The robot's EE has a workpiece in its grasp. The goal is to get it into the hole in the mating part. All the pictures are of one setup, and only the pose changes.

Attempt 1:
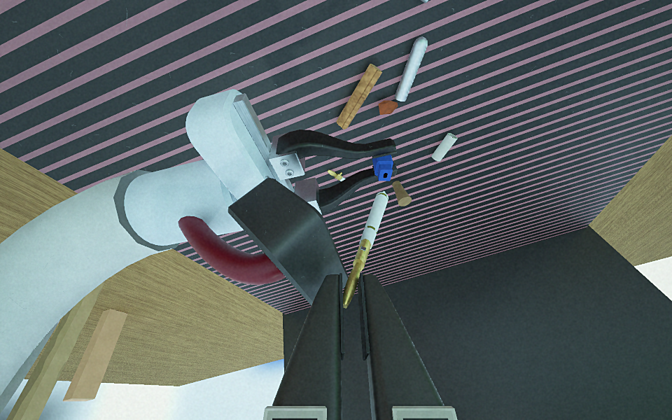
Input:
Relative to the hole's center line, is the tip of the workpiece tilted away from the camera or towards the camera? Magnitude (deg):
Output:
7° away
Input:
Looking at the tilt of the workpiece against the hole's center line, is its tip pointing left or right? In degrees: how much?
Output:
20° right
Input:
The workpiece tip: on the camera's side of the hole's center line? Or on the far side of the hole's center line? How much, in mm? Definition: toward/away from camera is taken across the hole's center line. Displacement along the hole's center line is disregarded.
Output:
4.2 mm to the camera's side
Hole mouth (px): (385, 175)
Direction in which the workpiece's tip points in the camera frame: [0.36, -0.69, 0.62]
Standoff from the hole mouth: 18.4 mm

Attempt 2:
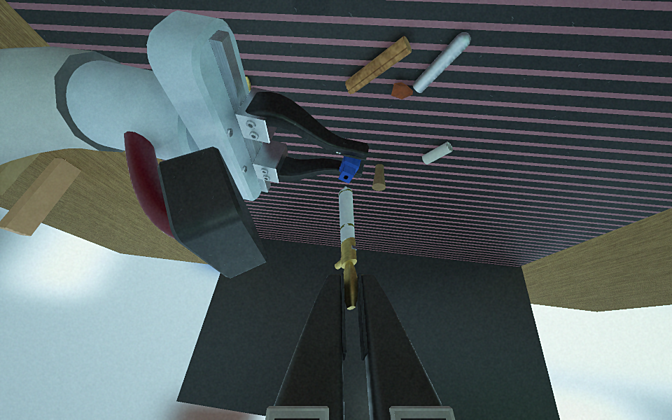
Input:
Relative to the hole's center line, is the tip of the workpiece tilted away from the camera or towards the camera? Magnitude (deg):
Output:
13° away
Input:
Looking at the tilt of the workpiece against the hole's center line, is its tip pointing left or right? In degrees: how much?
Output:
14° left
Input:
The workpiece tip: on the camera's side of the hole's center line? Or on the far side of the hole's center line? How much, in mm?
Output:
6.3 mm to the camera's side
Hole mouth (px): (345, 177)
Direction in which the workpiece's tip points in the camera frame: [0.00, -0.75, 0.67]
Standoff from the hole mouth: 12.3 mm

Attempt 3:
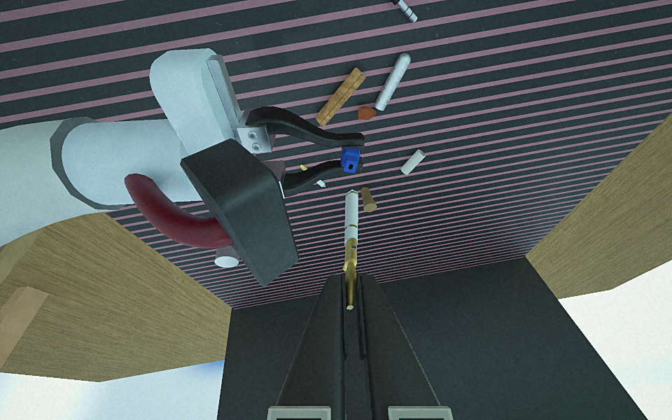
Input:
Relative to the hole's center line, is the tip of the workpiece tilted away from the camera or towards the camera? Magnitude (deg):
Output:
2° away
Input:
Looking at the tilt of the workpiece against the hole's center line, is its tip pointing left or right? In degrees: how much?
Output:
2° right
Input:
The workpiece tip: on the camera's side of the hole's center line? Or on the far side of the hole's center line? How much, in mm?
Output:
0.1 mm to the far side
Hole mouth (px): (350, 166)
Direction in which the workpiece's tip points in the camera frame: [0.07, -0.72, 0.69]
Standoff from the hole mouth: 22.7 mm
